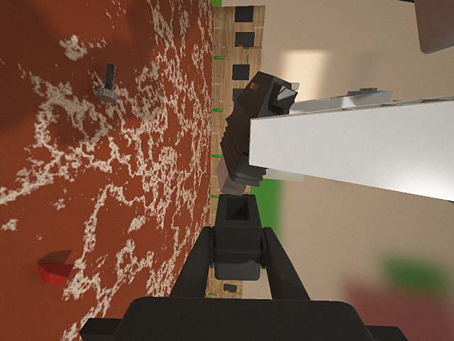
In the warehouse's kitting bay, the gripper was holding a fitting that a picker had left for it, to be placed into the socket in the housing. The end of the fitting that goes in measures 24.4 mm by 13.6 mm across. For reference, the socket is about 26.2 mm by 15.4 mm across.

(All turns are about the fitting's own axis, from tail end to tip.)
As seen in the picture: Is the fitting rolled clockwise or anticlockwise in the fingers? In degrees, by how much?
anticlockwise, 14°
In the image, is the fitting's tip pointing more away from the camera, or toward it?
away
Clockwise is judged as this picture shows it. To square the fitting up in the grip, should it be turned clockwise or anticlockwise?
clockwise
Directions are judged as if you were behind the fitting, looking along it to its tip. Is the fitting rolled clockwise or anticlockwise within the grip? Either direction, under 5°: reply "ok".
anticlockwise
